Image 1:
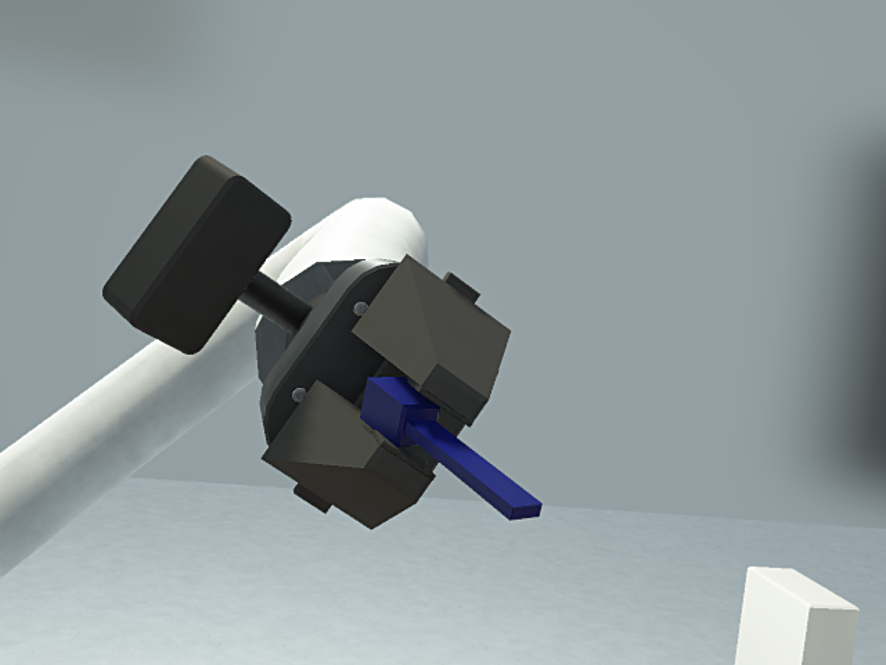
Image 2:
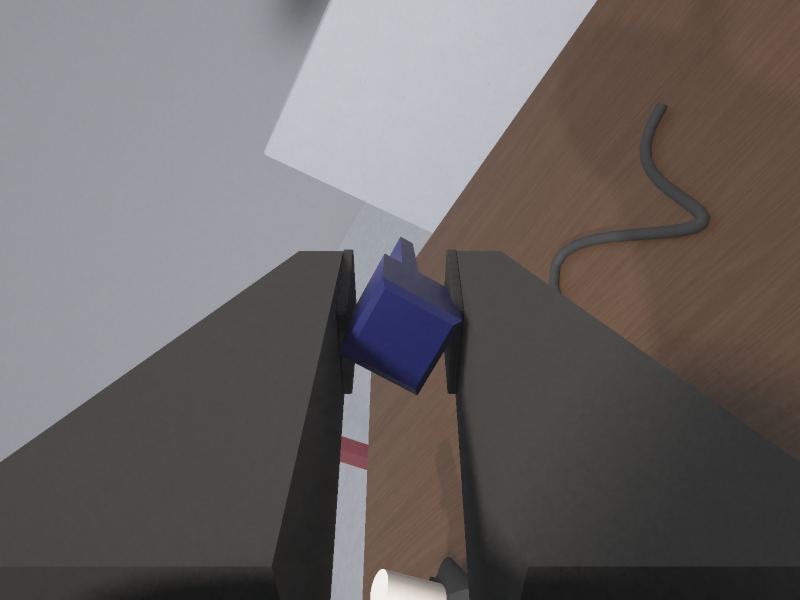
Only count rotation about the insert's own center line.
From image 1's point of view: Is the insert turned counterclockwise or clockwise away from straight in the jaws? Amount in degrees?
counterclockwise, 29°
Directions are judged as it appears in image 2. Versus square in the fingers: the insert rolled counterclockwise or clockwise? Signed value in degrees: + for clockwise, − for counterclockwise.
29
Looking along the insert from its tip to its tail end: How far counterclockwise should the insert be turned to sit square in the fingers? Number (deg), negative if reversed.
-29
